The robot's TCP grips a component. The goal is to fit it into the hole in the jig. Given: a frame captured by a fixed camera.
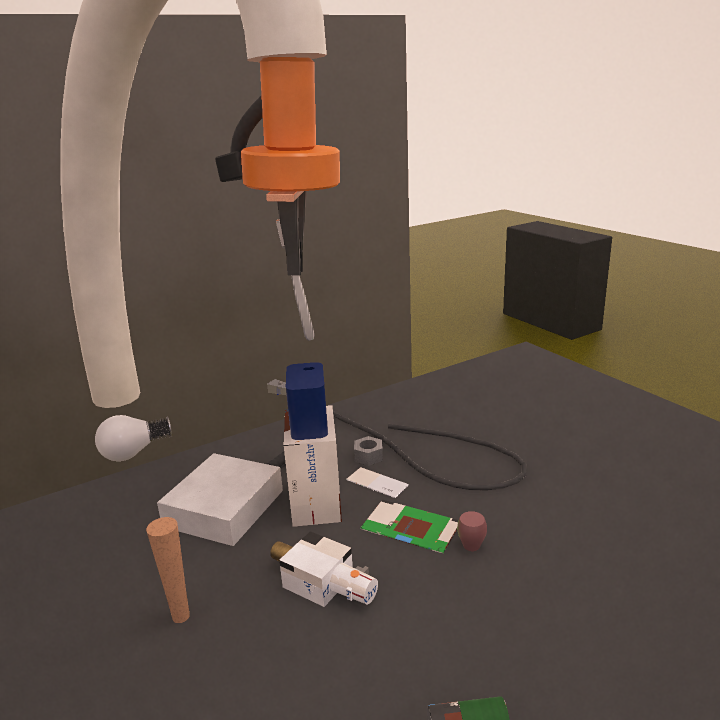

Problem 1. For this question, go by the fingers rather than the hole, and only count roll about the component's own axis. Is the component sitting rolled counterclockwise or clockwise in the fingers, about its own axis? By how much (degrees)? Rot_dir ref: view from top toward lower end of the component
Unclear from this view: somewhere between 0.0° and 46.0° counterclockwise. I'd look again from closer, or from another side.
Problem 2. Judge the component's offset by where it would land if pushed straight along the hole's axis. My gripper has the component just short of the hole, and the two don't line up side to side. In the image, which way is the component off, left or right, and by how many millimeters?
Right, 4.2 mm
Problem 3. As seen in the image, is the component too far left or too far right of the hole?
Too far right
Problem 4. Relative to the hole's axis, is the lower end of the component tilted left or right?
right
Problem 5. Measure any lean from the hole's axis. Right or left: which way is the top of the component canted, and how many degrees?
Left, 8.4 degrees
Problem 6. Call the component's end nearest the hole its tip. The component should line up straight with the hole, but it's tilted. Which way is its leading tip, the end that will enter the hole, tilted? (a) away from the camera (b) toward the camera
b
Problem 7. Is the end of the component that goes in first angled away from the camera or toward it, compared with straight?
toward
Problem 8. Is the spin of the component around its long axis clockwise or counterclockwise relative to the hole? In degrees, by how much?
Can't tell exactly from this view: somewhere between 13.0° clockwise and 33.0° counterclockwise. I'd look again from closer, or from another side.
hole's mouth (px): (308, 368)
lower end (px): (310, 339)
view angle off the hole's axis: 65.8°
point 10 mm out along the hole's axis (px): (307, 359)
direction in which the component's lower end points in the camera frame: [0.20, 0.94, 0.28]
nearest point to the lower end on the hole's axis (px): (306, 340)
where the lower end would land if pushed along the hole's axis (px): (313, 368)
